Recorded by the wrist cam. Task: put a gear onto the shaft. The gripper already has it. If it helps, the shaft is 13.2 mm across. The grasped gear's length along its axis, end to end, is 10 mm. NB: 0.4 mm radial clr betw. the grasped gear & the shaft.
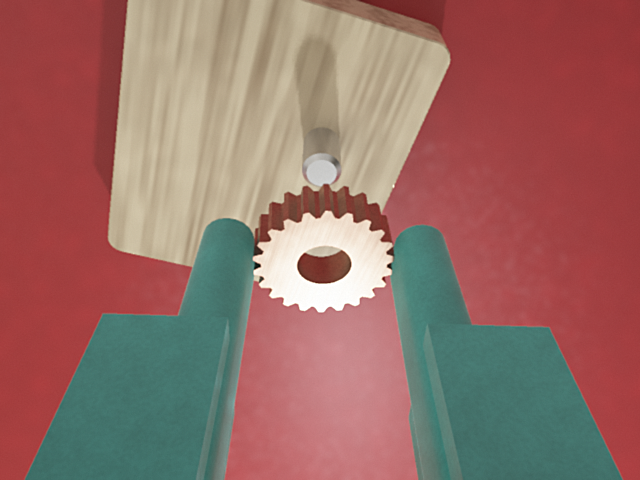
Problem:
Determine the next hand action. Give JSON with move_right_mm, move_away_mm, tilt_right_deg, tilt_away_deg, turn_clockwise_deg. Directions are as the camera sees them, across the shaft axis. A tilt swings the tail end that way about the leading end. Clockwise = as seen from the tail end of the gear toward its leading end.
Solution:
{"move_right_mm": -0.2, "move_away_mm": 6.7, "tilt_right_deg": -3, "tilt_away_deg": -5, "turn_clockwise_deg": 0}
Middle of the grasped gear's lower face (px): [322, 237]
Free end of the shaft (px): [321, 173]
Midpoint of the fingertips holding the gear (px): [323, 255]
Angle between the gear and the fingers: 9 degrees
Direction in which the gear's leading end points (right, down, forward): [-0.04, -0.68, 0.73]
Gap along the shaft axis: 43.1 mm
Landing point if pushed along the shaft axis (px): [322, 155]
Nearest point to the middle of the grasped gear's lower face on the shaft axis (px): [321, 257]
